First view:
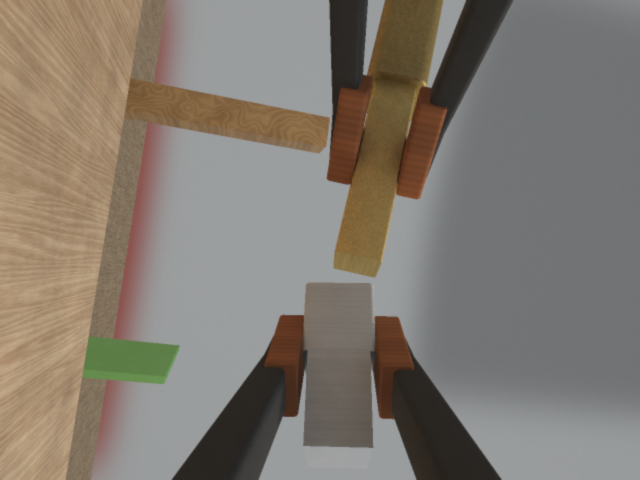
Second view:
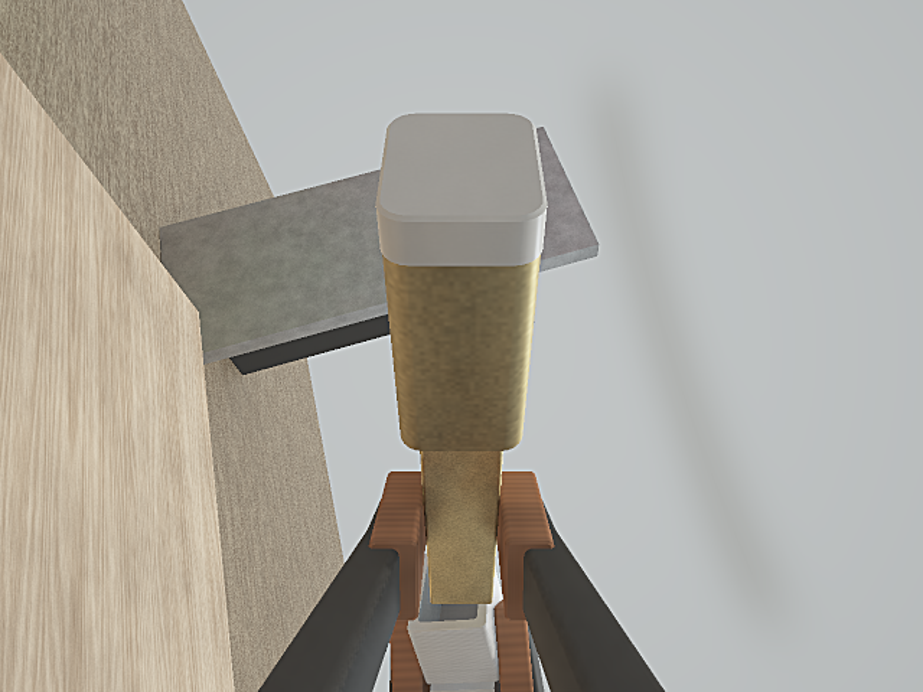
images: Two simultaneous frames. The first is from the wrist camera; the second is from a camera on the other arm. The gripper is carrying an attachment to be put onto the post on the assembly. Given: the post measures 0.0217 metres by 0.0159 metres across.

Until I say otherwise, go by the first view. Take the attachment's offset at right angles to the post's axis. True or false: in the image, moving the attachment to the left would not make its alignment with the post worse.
False
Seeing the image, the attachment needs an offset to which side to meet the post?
The right
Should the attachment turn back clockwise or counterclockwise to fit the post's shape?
clockwise
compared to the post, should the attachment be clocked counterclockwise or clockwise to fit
clockwise
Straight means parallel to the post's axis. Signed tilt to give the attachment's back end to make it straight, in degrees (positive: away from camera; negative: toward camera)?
+16°
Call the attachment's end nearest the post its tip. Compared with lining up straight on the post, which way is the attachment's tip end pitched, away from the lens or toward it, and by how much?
Away from the lens, 16°
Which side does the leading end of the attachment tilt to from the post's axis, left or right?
Left
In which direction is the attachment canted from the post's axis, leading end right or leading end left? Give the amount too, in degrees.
11° left
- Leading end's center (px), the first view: (339, 301)
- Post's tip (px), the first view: (356, 265)
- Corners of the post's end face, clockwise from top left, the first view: (334, 251), (382, 261), (375, 277), (333, 268)
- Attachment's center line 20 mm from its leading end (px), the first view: (338, 358)
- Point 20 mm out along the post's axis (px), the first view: (343, 321)
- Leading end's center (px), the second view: (451, 587)
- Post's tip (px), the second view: (461, 564)
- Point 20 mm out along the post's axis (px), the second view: (461, 598)
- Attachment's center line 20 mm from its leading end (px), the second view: (464, 634)
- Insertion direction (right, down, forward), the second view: [0.00, -0.70, -0.71]
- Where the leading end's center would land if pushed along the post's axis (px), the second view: (450, 563)
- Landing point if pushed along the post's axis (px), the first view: (347, 263)
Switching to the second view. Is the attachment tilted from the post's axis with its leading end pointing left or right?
Left
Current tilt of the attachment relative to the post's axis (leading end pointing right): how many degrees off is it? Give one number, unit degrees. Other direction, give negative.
-11
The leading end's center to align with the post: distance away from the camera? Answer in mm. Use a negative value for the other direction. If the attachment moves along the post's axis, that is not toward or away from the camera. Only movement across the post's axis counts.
-0.3
